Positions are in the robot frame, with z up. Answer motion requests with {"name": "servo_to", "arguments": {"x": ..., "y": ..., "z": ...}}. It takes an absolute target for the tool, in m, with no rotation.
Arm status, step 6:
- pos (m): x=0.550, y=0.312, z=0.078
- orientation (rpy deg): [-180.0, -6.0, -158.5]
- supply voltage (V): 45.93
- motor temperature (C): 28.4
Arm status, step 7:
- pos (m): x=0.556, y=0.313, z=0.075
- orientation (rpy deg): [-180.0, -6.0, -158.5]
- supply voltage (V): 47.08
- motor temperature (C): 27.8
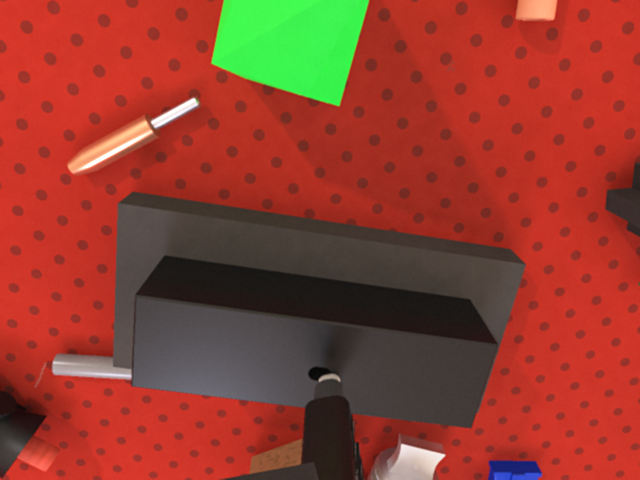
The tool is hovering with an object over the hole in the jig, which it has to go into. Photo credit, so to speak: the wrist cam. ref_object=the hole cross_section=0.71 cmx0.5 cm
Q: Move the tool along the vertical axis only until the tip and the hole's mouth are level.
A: {"name": "servo_to", "arguments": {"x": 0.556, "y": 0.313, "z": 0.074}}
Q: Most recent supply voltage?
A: 47.08 V
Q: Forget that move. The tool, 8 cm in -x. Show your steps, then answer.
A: Now at x=0.556, y=0.313, z=0.075
Move by x=-0.080, y=0.000, z=0.000
x: 0.556 - 0.080 = 0.476
y: 0.313 + 0.000 = 0.313
z: 0.075 + 0.000 = 0.075
So: {"name": "servo_to", "arguments": {"x": 0.476, "y": 0.313, "z": 0.075}}
